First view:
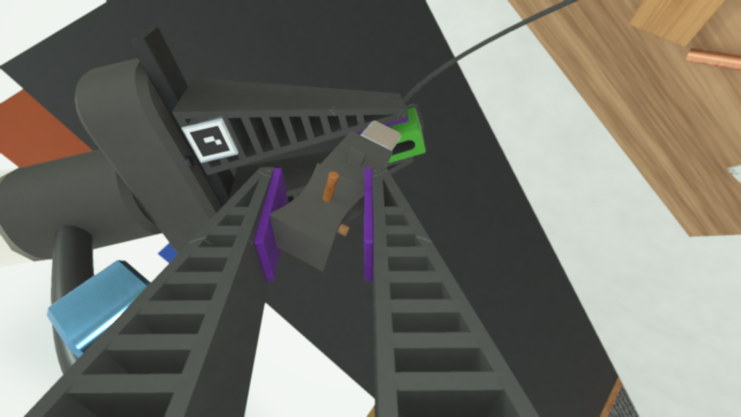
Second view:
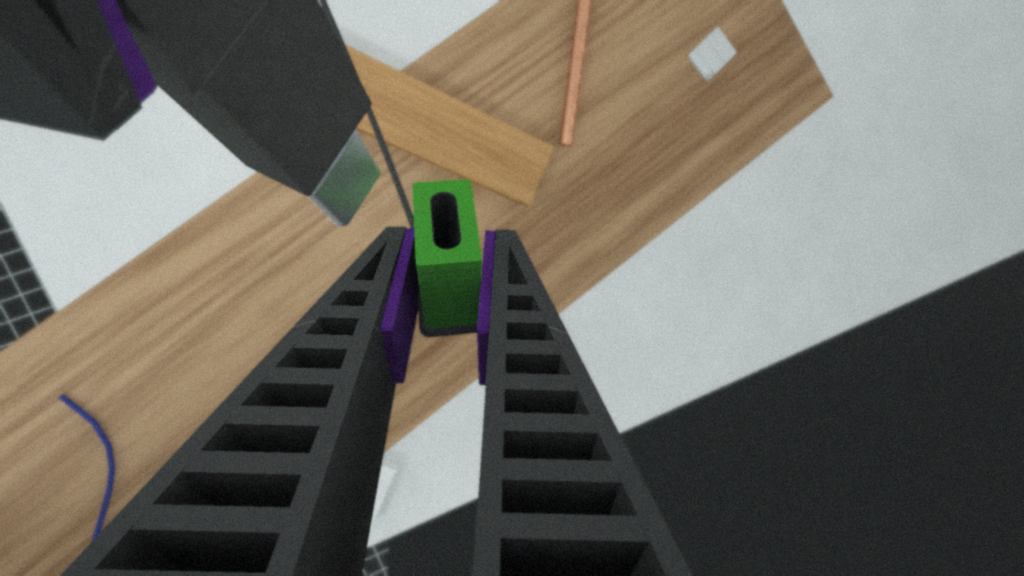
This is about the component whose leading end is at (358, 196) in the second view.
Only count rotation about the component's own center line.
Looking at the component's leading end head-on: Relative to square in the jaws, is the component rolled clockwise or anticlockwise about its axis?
anticlockwise

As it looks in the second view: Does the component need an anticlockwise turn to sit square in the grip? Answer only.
yes

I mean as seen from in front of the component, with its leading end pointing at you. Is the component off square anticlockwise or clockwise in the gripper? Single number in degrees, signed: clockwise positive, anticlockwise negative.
-16.9

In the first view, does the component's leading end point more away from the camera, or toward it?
away

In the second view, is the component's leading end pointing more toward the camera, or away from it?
away
